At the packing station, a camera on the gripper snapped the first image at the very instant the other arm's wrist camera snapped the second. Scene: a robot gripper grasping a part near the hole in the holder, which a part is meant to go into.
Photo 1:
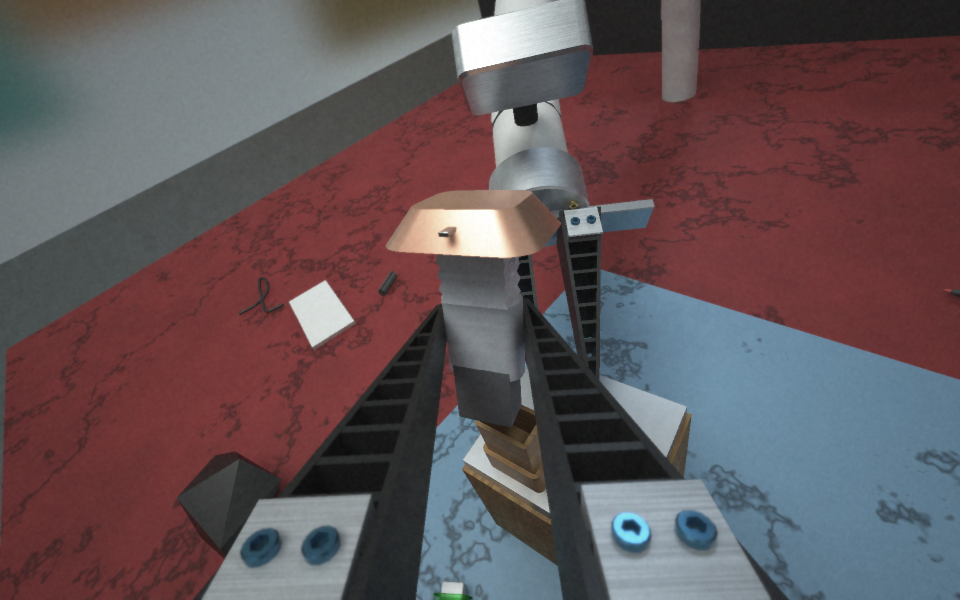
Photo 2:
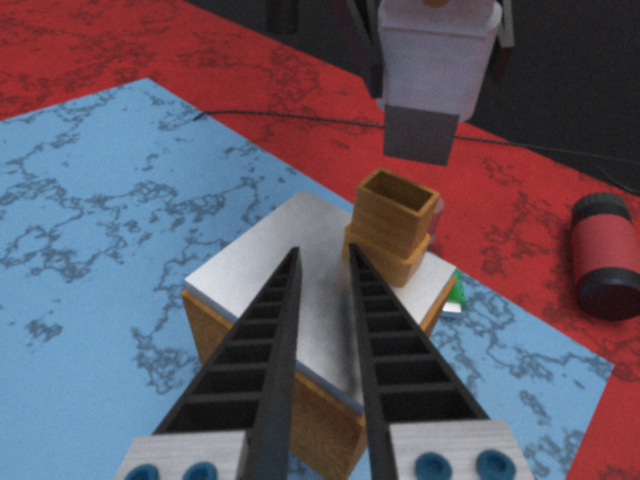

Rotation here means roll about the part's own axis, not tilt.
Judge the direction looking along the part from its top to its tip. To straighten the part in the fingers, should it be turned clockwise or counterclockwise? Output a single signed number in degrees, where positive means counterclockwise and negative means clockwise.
20.8
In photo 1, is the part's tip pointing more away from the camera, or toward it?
Away
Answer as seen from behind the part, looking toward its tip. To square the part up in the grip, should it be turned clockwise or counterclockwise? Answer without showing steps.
Counterclockwise
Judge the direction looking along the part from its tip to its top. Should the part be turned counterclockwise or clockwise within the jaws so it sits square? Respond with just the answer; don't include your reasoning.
Clockwise
